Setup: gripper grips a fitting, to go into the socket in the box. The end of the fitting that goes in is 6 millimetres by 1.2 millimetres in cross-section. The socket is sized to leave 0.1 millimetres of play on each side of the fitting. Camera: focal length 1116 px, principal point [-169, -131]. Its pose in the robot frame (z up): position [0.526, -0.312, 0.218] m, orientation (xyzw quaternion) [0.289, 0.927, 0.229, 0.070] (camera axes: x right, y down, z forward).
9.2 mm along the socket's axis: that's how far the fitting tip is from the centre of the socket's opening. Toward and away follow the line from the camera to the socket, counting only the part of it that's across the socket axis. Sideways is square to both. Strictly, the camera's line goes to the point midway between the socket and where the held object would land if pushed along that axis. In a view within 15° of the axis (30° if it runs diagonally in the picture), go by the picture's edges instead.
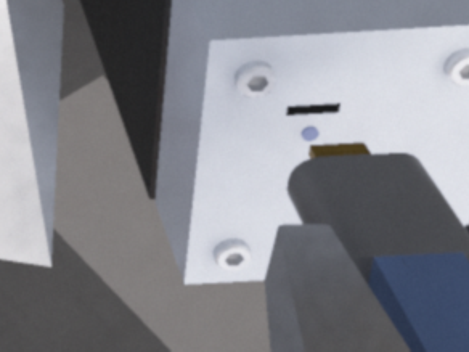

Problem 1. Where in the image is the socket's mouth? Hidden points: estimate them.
[313, 109]

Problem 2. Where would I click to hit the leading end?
[335, 147]

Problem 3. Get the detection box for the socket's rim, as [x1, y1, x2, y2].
[285, 103, 340, 115]

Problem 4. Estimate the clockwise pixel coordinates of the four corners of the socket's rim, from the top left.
[287, 106], [340, 103], [339, 112], [285, 115]

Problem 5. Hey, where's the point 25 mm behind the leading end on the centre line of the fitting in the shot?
[446, 338]

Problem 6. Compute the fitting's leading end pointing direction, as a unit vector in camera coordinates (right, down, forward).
[0.00, -0.46, 0.89]

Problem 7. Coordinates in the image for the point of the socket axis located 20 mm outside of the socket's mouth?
[388, 237]

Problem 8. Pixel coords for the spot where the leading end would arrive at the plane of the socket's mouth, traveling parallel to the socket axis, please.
[303, 93]

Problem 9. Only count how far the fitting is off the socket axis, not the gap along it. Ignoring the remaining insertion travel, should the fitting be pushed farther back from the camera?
Yes.

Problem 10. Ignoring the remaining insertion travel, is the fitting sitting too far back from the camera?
No.

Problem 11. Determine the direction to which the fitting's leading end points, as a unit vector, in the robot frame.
[0.00, 0.00, -1.00]

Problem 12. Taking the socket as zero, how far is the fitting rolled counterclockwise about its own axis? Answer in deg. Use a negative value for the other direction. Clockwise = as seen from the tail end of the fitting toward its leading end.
0

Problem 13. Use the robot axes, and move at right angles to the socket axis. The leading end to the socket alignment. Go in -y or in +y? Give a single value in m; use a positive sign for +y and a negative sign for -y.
0.0028

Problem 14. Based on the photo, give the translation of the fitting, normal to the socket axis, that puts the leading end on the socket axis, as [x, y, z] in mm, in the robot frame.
[0.0, 2.8, 0.0]

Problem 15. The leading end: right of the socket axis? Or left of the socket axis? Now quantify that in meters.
0.0000 m

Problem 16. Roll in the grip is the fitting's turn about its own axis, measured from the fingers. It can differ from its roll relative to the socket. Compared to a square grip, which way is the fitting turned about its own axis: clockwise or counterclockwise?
Counterclockwise
